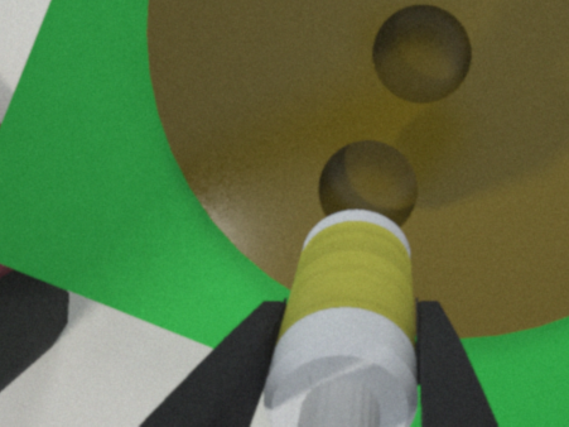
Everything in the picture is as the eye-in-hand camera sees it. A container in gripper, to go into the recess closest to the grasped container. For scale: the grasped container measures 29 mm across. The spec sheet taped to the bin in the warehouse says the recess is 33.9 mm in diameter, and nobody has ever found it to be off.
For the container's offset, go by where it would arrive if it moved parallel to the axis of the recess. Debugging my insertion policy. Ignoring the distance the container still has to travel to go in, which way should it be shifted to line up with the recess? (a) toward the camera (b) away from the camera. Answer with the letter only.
a
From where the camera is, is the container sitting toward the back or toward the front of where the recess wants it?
back
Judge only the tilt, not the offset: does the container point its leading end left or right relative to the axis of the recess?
Left
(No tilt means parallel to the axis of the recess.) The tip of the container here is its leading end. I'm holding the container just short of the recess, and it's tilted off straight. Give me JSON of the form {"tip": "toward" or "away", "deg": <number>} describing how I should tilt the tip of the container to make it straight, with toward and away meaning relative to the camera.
{"tip": "away", "deg": 12}
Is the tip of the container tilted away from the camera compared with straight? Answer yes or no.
no
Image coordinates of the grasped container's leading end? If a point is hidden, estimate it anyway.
(357, 253)
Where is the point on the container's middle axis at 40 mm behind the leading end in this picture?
(342, 393)
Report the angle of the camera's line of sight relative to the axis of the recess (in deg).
18°
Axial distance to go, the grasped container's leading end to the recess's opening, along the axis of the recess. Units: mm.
32 mm
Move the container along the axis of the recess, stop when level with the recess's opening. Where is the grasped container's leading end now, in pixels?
(367, 210)
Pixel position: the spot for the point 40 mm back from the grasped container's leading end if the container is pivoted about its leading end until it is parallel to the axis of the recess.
(334, 348)
